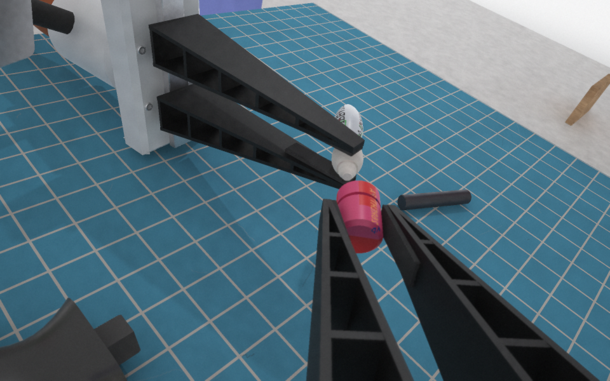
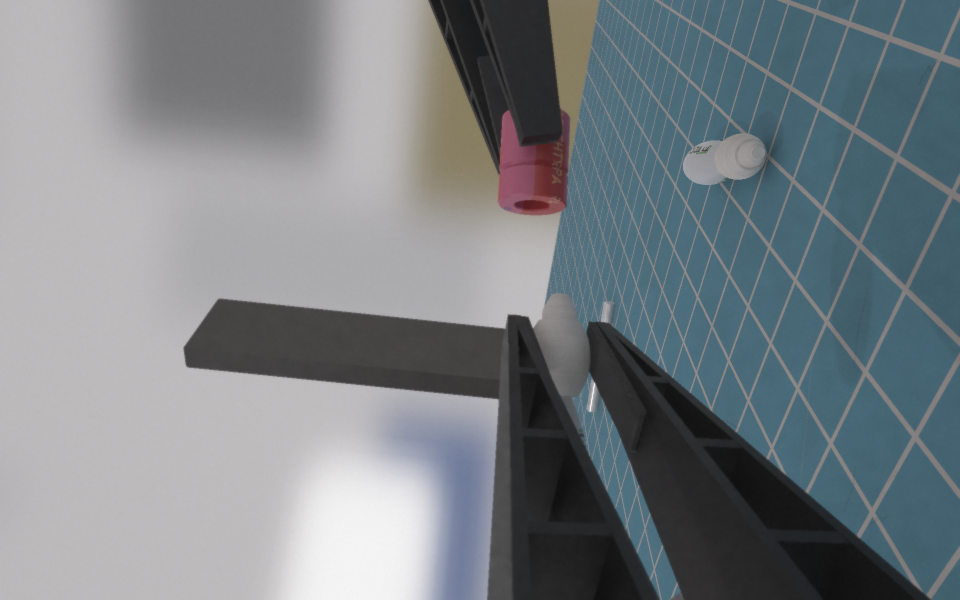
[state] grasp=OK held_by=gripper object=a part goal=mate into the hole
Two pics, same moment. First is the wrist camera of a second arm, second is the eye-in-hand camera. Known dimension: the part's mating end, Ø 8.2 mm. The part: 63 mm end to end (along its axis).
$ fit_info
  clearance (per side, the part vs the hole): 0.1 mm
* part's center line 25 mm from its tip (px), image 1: (347, 146)
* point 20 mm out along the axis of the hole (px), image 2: (528, 285)
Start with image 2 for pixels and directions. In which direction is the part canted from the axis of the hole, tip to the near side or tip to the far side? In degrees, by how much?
0 degrees
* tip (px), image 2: (560, 295)
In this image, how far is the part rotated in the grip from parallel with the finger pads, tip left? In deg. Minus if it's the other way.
0
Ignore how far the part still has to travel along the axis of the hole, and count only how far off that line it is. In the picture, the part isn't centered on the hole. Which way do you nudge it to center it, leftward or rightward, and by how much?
Leftward, 7.7 mm
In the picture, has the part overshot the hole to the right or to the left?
It has overshot to the right.
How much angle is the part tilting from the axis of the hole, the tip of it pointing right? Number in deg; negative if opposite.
0
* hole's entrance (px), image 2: (532, 205)
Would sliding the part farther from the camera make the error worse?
No
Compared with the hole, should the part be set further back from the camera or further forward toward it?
Further back
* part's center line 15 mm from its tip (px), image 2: (557, 358)
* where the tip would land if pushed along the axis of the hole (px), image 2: (564, 205)
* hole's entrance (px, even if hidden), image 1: (358, 197)
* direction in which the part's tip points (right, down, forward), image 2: [0.06, -0.98, 0.16]
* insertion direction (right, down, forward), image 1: [-0.08, 0.62, -0.78]
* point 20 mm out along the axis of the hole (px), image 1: (357, 167)
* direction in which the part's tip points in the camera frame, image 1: [-0.08, 0.62, -0.78]
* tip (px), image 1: (347, 177)
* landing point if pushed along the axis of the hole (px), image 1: (347, 209)
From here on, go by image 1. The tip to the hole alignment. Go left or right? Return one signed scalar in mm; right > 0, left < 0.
+4.4
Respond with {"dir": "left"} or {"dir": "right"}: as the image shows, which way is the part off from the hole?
{"dir": "left"}
